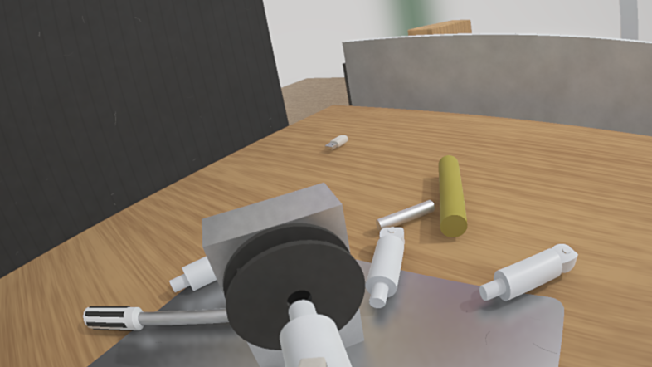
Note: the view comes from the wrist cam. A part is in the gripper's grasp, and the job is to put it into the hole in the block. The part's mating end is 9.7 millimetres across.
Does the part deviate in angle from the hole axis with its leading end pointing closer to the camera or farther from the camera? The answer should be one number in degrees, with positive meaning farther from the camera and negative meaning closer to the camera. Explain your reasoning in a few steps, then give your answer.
Leading end at (301, 309)
20 mm back along its center line: (312, 348)
If it were straight, that would be at (317, 348)
The difference has a component of 1.6 px closer to the camera
At about 1.79 px/mm, that's 1.6 / 1.79 = 0.9 mm
Its tail end leans asin(0.9 / 20) = 3° that way, so its leading end points farther from the camera
=> 3
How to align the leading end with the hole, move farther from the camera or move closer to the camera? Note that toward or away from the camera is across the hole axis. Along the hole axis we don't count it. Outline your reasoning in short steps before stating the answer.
Leading end at (301, 309), hole at (299, 299)
Gap along the axis ≈ 11.1 mm
Pushed straight in, it lands at (293, 291)
Its miss has a component of 10.3 px closer to the camera
Scale that way ≈ 1.79 px/mm
Offset = 10.3 / 1.79 = 5.8 mm
=> Farther
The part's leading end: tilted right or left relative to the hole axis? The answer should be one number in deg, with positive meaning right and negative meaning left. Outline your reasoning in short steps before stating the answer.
Leading end at (301, 309)
20 mm back along its center line: (312, 348)
If it were straight, that would be at (317, 348)
The difference has a component of 4.5 px left
At about 3.05 px/mm, that's 4.5 / 3.05 = 1.5 mm
Its tail end leans asin(1.5 / 20) = 4° that way, so its leading end points right
=> 4
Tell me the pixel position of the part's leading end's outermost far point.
(304, 317)
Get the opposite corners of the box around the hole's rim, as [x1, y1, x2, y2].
[287, 290, 311, 309]
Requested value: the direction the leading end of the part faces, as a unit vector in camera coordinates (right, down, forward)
[-0.21, -0.30, 0.93]
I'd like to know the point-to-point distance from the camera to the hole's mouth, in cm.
14.5 cm
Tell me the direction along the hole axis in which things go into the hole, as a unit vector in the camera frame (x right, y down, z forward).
[-0.29, -0.32, 0.90]
